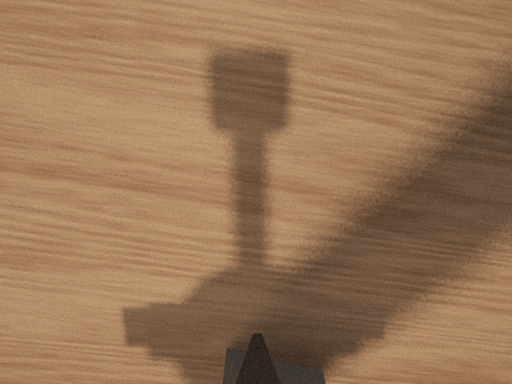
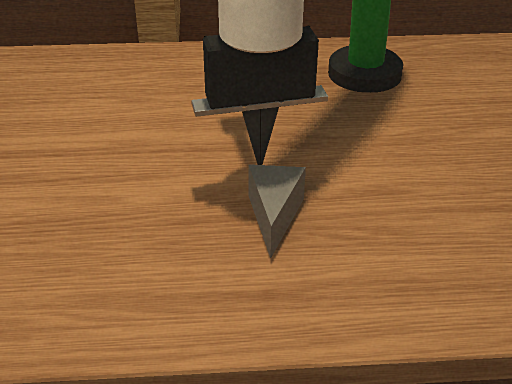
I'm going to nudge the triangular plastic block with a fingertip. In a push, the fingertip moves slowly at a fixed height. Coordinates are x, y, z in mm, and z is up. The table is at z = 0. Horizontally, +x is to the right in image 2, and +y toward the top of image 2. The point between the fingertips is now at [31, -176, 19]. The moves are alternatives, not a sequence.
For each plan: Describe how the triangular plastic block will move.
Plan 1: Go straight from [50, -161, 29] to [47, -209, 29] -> It slides along with almost no turn.
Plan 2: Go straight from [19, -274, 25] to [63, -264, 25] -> It slides, and turns counterclockwise by about 35° (seen from above).
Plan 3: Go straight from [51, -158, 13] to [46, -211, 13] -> It slides along with almost no turn.
